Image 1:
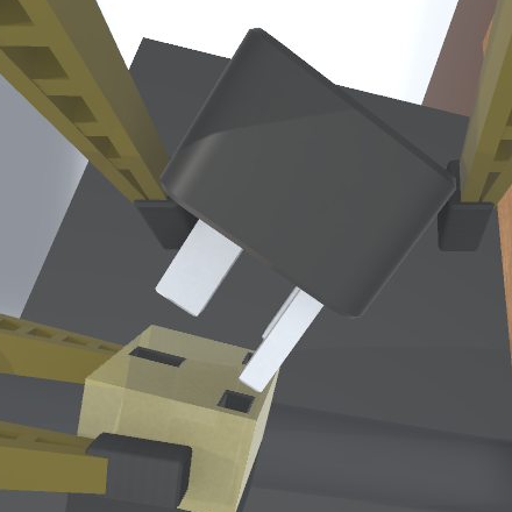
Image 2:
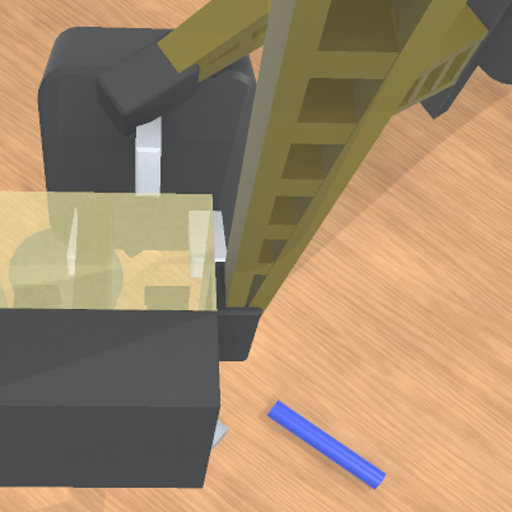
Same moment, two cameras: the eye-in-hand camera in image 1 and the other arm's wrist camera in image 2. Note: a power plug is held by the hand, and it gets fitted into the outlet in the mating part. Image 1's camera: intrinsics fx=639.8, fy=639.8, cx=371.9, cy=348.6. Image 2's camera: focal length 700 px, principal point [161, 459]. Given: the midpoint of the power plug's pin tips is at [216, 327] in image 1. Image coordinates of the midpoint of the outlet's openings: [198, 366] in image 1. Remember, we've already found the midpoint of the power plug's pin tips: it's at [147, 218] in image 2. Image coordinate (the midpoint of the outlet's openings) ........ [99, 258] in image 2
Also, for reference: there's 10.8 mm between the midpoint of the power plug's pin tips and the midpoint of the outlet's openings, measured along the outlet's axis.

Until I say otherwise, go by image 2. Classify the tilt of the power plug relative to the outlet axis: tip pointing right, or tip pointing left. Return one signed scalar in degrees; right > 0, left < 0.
-1

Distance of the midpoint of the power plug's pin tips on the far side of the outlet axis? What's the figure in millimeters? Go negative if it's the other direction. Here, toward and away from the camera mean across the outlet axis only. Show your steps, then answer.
Image 2: tip at [147, 218], outlet at [99, 258]
Image 1: tip at [216, 327], outlet at [198, 366]
Let g be the gap along the axis, d the offset away from image 2's camera, and s the offset to the right in image 2
s ≈ 7.7 mm
In image 2 it looks 7.0 mm out along the axis: 0.78 g - 0.63 d + 0.03 s = 7.0
In image 1 it looks 1.6 mm across the axis (right is positive): 0.99 d - 0.13 s = 1.6
Solving: g = 10.8 mm, d = 2.6 mm
Final answer: 2.6

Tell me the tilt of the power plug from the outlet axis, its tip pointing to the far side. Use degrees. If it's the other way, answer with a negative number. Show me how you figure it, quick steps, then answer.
Tip at [147, 218]
30 mm back along its center line: [149, 144]
If it were straight, that would be at [148, 90]
The difference has a component of 46.1 px to the far side
At about 4.4 px/mm, that's 46.1 / 4.4 = 10.5 mm
Its back end leans asin(10.5 / 30) = 20° that way, so its tip points to the near side
Final answer: -20

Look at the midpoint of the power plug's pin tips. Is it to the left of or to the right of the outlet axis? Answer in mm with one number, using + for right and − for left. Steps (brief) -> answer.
Tip at [147, 218], outlet at [99, 258]
Gap along the axis ≈ 10.8 mm
Pushed straight in, it lands at [147, 270]
Its miss has a component of 48.1 px right
Scale that way ≈ 6.27 px/mm
Offset = 48.1 / 6.27 = 7.7 mm
Final answer: 7.7

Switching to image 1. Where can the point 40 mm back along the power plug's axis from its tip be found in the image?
[351, 126]

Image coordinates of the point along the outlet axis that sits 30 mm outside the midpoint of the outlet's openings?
[230, 208]

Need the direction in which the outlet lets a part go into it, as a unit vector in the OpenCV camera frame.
[-0.27, 0.92, 0.28]

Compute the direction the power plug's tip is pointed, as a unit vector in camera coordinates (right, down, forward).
[-0.59, 0.77, 0.24]

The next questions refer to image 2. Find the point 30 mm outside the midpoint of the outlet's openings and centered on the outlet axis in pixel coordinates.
[104, 119]

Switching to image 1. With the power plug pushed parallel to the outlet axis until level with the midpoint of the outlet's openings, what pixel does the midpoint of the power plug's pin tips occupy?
[203, 384]

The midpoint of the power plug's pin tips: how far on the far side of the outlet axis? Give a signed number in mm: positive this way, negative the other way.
-7.9

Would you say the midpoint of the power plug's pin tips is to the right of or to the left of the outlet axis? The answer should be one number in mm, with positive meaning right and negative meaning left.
1.7

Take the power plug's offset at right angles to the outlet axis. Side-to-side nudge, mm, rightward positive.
-1.7 mm
